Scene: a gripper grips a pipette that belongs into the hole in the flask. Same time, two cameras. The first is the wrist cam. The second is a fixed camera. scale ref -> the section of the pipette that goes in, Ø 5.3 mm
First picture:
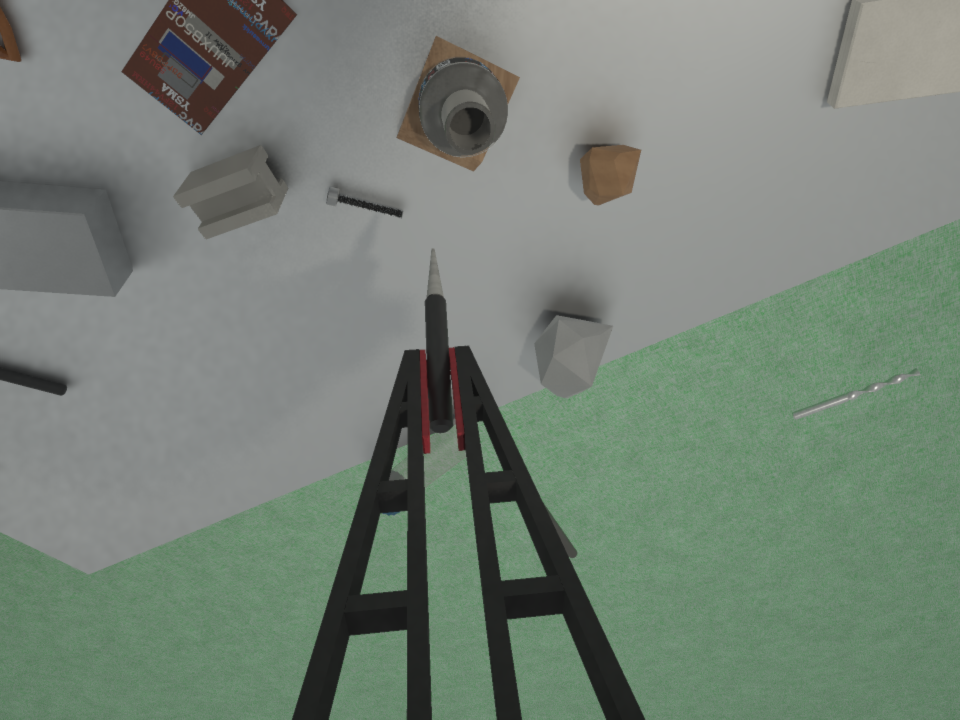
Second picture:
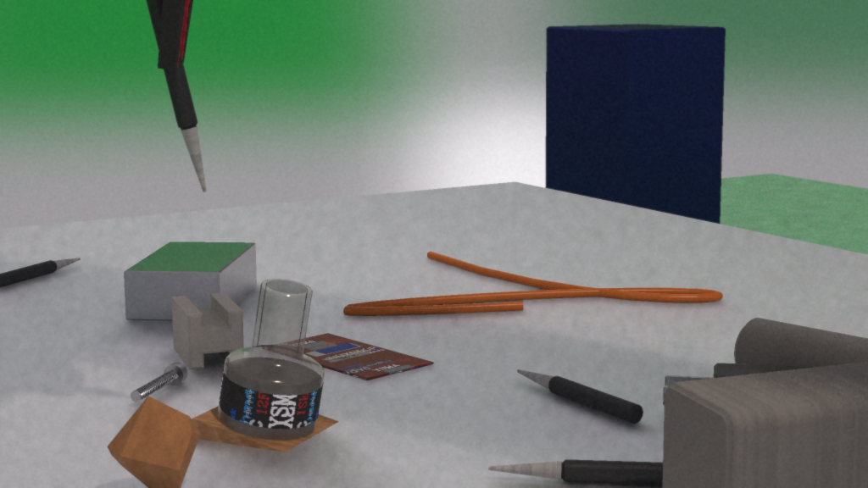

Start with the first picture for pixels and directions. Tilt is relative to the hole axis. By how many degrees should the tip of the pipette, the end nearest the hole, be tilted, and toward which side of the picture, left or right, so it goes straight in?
4° to the left
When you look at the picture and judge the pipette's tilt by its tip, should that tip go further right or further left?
The tip should go further left.
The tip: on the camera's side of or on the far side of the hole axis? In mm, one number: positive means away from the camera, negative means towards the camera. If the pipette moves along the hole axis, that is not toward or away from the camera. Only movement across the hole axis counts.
28
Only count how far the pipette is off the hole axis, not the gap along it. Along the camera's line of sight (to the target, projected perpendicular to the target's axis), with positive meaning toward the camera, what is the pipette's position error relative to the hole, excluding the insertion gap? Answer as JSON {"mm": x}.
{"mm": -28}
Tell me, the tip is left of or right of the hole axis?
Left
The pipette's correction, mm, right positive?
19 mm
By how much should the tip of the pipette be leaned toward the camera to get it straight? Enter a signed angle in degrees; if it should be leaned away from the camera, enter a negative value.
-21°
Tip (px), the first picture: (433, 249)
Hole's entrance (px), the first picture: (470, 129)
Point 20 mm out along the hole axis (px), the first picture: (475, 144)
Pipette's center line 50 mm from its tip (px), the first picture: (438, 381)
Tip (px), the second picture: (204, 191)
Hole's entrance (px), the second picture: (286, 286)
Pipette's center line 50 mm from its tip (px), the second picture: (165, 36)
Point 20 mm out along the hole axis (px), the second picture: (295, 225)
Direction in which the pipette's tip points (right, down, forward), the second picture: [0.20, 0.95, 0.23]
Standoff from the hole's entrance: 22 mm
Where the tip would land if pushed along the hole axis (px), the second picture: (196, 258)
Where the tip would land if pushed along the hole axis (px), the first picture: (430, 224)
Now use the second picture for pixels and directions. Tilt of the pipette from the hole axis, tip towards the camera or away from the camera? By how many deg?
Towards, 3°
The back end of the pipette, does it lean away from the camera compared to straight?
Yes
